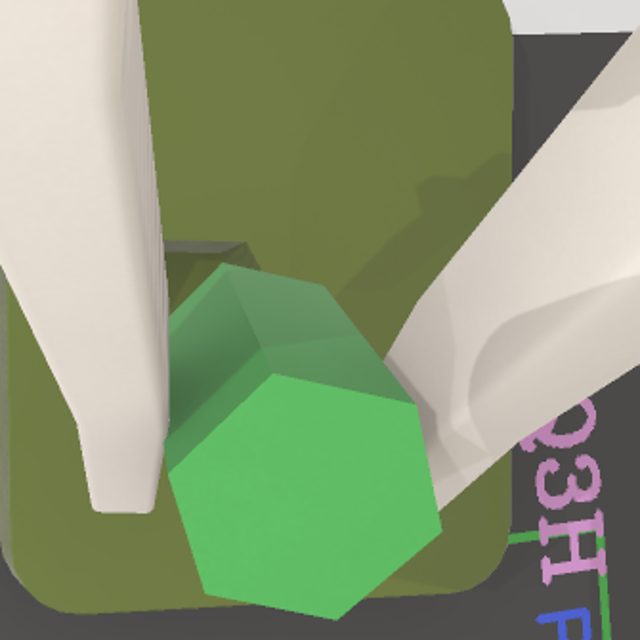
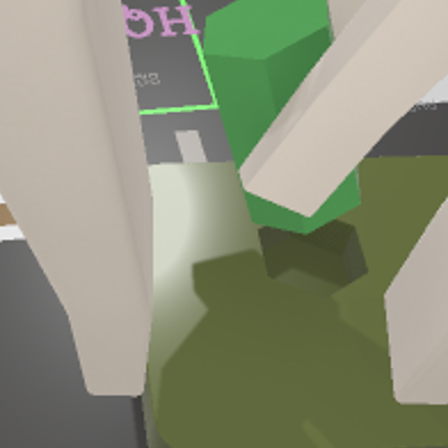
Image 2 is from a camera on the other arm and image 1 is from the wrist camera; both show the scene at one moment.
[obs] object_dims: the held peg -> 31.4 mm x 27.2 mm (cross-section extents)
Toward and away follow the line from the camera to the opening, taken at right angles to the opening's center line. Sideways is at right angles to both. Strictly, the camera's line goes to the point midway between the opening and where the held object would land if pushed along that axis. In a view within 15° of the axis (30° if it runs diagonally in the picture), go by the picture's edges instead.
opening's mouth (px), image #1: (202, 322)
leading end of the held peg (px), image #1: (248, 359)
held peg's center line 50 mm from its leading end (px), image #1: (306, 502)
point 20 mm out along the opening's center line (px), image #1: (243, 312)
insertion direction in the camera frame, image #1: [-0.21, -0.04, 0.98]
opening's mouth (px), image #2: (312, 250)
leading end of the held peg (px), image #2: (305, 193)
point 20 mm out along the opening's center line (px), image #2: (330, 203)
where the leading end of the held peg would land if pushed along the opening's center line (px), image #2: (285, 250)
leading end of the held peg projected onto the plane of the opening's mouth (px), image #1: (200, 364)

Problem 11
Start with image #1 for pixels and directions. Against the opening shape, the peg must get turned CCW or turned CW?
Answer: CCW

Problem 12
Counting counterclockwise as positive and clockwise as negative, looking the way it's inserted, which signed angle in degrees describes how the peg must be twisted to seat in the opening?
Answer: 11.1°

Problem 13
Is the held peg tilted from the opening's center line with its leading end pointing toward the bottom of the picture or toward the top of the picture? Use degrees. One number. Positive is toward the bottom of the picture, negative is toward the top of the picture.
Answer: -18.1

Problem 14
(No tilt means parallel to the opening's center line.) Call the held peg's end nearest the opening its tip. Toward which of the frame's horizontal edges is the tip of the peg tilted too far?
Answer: Toward the top edge

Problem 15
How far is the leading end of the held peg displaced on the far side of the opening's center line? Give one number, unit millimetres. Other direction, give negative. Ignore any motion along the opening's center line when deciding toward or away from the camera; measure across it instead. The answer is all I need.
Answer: -1.8

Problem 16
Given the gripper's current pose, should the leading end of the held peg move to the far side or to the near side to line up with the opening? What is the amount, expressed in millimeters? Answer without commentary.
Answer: far side, 1.8 mm

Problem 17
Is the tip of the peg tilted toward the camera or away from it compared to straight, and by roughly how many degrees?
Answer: Away from the camera, 16.6°

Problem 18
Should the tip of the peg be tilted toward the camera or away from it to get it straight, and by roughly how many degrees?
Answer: Toward the camera, 16.6°

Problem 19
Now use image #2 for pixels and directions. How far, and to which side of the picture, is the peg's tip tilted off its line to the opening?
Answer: 24.3° to the right

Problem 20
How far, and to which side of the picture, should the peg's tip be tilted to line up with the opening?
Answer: 24.3° to the left
